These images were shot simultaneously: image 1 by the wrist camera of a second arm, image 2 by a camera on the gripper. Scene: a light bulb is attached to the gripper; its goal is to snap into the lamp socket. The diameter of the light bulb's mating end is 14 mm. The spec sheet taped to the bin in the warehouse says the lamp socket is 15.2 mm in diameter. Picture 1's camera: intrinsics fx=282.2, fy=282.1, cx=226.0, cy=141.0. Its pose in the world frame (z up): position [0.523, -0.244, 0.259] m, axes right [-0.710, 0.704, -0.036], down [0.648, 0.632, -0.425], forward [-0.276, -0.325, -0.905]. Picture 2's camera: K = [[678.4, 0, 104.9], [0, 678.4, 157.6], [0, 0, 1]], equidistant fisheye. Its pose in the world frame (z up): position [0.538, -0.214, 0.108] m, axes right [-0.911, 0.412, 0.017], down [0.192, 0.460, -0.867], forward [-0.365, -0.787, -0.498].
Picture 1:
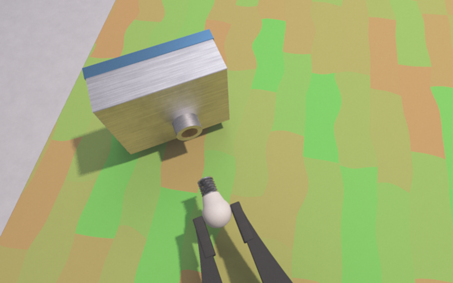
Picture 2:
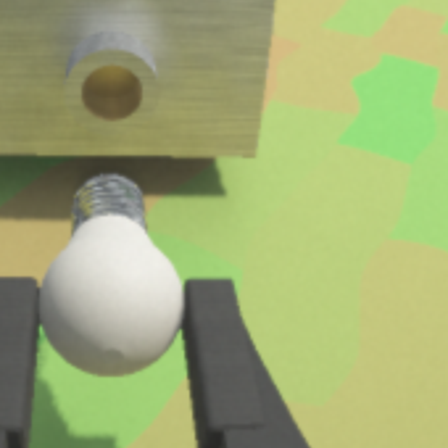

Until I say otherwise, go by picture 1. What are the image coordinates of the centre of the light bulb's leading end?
[204, 179]
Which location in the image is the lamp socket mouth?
[189, 133]
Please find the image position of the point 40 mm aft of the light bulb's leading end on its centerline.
[221, 226]
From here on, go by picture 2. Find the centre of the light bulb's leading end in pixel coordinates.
[108, 203]
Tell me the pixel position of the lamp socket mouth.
[111, 93]
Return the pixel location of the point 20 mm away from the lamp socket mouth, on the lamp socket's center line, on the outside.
[113, 131]
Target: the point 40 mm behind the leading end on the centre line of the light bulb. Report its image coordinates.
[112, 356]
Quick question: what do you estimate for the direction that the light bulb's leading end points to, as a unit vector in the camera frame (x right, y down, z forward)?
[-0.01, -0.50, 0.87]
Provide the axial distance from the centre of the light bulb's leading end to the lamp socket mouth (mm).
44.1 mm
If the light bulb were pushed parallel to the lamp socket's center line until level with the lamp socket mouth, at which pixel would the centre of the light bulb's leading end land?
[106, 105]
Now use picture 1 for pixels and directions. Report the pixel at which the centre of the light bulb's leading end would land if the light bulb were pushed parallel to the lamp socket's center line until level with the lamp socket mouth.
[188, 135]
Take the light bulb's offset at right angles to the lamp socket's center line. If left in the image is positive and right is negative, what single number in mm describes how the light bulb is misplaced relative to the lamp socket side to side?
+1.3 mm
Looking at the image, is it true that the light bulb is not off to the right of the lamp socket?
Yes
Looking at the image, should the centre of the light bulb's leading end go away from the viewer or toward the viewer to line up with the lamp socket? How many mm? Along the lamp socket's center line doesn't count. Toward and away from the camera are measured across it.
Toward, 3.1 mm
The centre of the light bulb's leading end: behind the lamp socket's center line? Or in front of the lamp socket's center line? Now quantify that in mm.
Behind, 3.1 mm
